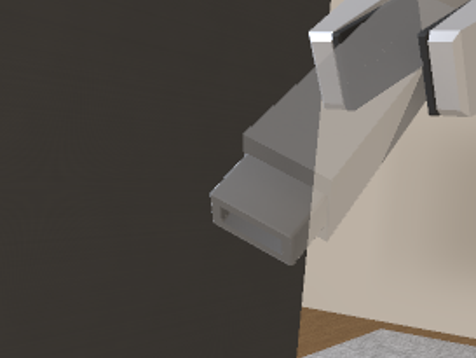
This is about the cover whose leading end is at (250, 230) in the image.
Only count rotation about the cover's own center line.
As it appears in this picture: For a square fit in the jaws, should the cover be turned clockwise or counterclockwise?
counterclockwise
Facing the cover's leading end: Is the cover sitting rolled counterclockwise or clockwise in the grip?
clockwise
